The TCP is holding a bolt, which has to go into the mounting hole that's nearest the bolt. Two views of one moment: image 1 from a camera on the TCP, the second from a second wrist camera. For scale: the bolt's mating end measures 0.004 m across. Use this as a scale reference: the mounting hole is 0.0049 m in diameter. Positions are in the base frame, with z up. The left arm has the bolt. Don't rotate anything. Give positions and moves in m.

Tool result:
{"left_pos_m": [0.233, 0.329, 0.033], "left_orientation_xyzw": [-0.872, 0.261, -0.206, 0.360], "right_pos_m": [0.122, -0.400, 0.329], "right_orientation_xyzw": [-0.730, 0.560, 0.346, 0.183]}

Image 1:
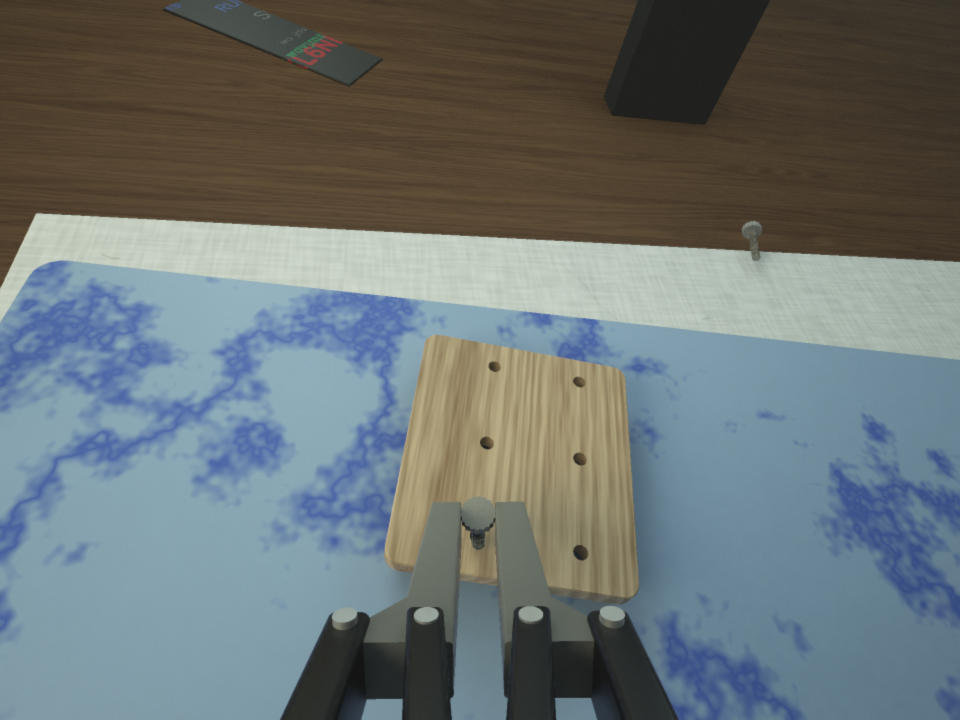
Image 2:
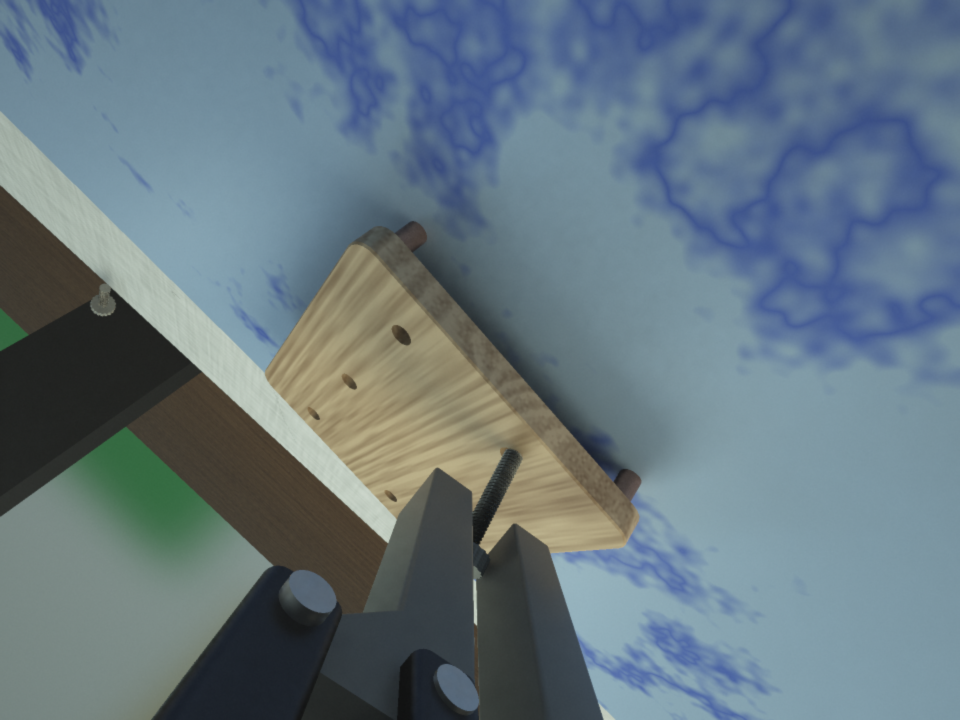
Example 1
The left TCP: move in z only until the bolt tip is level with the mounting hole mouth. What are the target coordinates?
[0.233, 0.329, 0.033]
